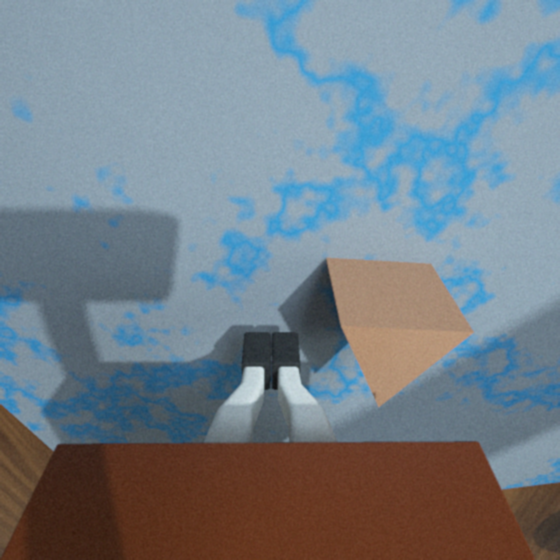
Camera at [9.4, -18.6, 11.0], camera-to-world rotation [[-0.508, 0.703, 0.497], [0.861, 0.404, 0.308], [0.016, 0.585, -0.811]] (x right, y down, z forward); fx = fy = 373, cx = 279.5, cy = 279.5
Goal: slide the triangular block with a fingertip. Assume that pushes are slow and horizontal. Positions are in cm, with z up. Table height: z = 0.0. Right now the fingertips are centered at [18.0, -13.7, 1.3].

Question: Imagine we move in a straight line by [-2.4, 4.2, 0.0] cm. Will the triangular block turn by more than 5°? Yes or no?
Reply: Yes
